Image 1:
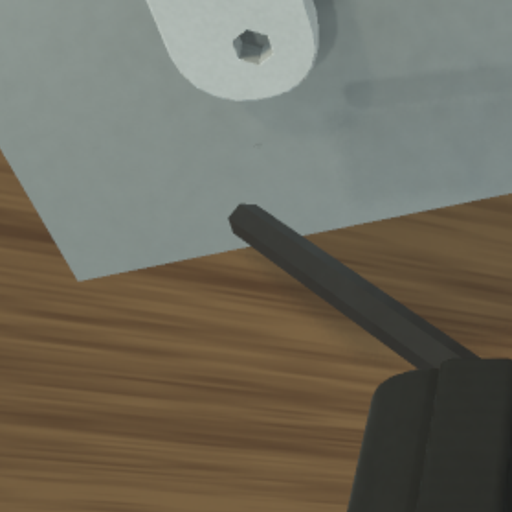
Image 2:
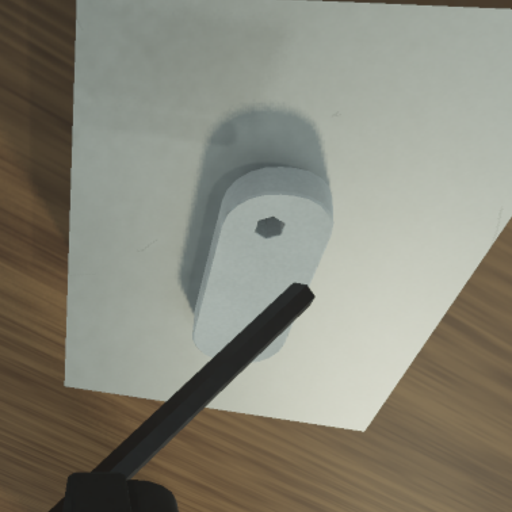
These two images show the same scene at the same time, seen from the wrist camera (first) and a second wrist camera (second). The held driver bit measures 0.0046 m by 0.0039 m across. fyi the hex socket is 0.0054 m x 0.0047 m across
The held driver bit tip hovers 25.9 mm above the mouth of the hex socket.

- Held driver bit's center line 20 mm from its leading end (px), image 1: (330, 279)
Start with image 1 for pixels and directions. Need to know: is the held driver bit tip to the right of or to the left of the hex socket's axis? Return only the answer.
Right
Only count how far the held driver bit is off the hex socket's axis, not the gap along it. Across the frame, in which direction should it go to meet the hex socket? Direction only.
left
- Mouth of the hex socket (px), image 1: (253, 47)
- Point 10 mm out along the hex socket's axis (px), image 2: (268, 266)
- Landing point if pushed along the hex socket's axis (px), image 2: (302, 184)
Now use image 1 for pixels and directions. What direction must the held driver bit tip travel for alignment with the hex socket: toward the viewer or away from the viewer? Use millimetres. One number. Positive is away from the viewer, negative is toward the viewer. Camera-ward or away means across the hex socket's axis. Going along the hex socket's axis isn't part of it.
-10.8
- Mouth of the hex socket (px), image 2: (269, 227)
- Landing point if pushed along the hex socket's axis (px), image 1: (256, 116)
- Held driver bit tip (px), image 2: (302, 293)
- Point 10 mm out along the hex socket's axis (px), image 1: (248, 81)
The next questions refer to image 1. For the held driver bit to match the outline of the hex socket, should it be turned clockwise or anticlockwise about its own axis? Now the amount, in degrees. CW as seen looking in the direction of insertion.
Anticlockwise, 4.4°
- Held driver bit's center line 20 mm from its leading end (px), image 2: (222, 369)
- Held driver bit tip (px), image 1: (243, 218)
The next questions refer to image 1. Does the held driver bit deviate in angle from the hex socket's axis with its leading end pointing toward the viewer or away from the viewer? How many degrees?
Away, 16.2°
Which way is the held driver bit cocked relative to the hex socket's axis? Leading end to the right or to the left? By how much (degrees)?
Left, 29.8°
